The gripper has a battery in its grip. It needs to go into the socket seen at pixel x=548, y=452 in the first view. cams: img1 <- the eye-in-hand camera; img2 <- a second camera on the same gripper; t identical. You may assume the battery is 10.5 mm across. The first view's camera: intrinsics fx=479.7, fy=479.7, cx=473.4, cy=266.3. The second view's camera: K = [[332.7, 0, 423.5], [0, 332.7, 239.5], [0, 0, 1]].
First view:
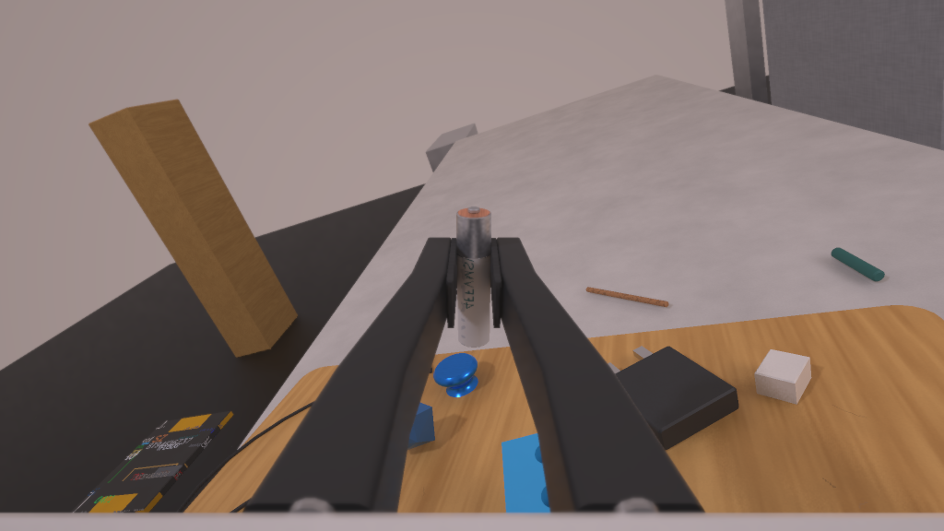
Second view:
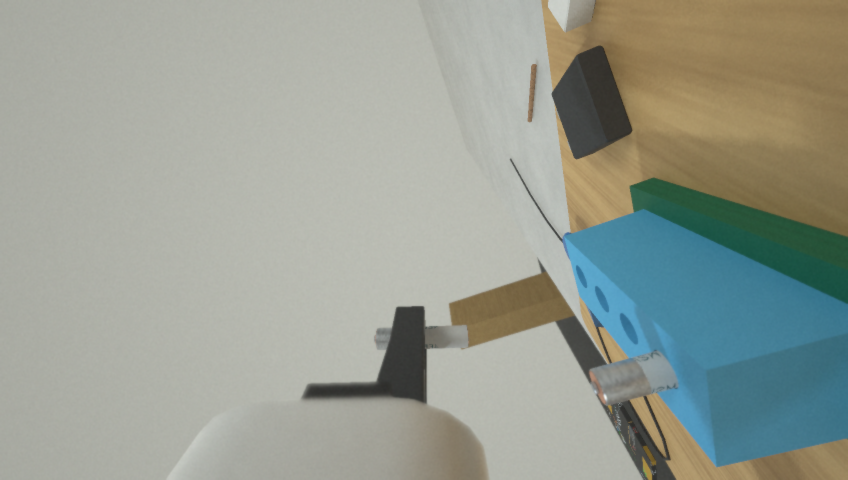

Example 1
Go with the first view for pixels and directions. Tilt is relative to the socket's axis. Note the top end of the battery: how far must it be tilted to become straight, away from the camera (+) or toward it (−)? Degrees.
3°
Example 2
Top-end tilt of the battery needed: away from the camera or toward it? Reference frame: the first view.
The top end needs tilting 3° away from the camera.
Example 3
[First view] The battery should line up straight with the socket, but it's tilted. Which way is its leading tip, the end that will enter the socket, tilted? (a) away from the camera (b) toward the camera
a
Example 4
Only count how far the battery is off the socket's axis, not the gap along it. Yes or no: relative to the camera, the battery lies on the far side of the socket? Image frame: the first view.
No
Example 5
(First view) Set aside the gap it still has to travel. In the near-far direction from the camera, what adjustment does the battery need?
Move it farther from the camera.
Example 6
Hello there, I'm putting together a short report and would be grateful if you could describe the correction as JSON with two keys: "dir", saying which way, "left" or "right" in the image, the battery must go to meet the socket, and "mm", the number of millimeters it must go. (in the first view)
{"dir": "right", "mm": 10.8}
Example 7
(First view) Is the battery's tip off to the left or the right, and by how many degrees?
The left, 18°
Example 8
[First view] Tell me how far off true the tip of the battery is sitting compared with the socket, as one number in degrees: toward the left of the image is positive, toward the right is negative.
18°
